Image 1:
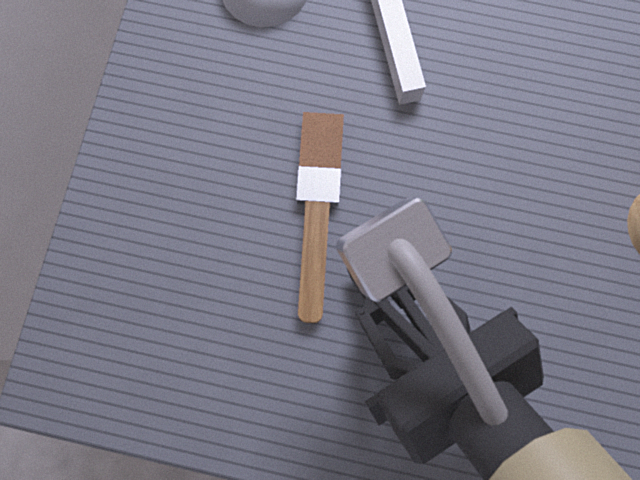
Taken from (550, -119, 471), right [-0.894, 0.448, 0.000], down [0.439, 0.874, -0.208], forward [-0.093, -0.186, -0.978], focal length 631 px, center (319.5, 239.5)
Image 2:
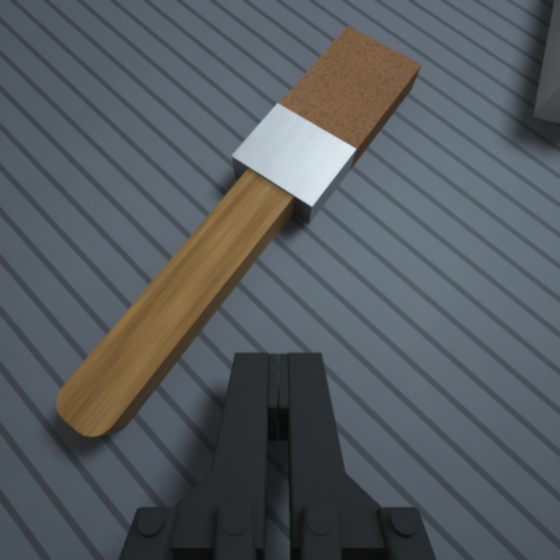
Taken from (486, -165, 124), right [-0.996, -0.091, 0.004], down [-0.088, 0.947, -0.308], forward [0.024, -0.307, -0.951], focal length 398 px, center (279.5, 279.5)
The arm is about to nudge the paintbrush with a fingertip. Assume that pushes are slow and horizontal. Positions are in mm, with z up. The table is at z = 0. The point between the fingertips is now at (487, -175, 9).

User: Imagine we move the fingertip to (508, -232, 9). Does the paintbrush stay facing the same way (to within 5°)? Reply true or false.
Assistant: false

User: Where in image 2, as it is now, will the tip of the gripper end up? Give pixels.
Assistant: (229, 188)

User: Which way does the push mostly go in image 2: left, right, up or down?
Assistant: up
